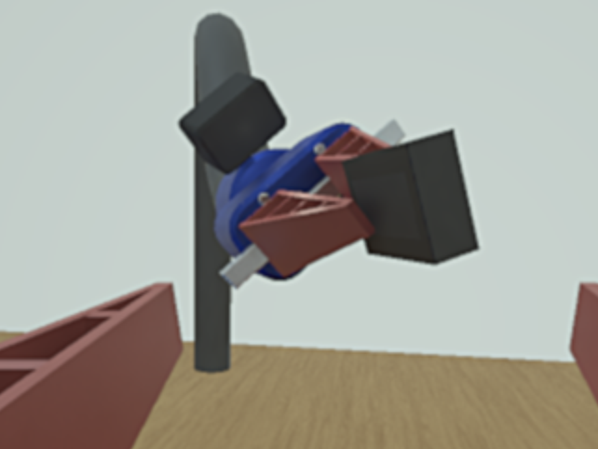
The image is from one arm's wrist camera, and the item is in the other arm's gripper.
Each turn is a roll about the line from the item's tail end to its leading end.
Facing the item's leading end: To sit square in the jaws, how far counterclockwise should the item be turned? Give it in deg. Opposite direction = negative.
24

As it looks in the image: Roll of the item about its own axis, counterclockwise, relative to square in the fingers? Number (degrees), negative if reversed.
-24

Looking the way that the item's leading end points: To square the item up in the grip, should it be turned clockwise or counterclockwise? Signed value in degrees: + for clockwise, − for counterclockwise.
24

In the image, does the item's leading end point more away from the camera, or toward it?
toward

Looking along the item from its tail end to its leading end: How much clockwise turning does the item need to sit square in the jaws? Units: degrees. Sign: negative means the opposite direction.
24
